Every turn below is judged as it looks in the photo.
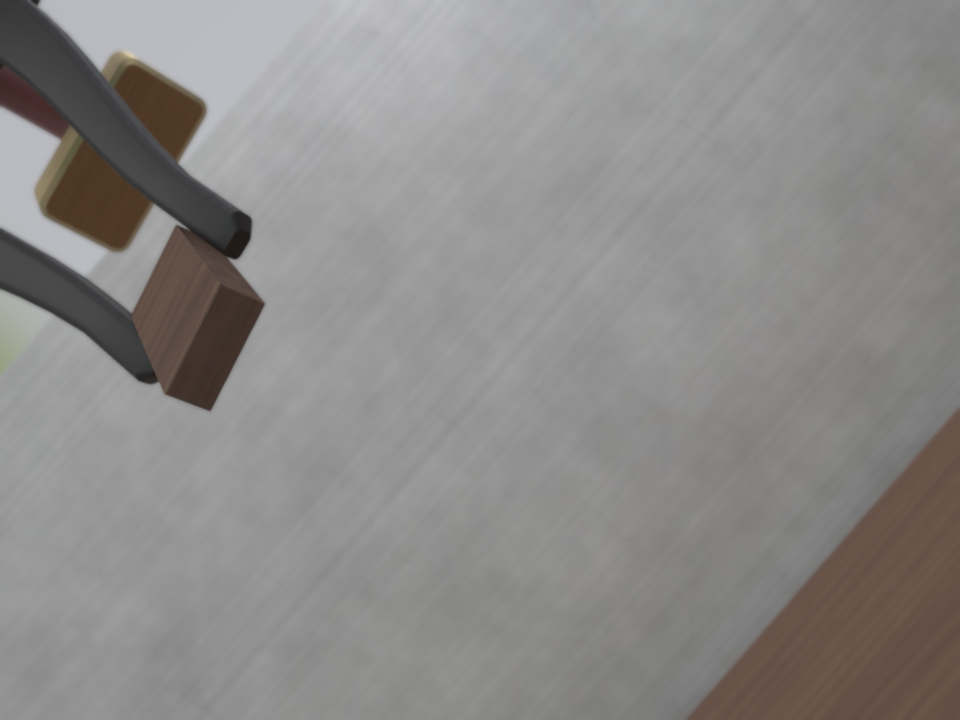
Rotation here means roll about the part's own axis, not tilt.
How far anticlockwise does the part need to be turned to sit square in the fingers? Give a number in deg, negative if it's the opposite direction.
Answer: -4
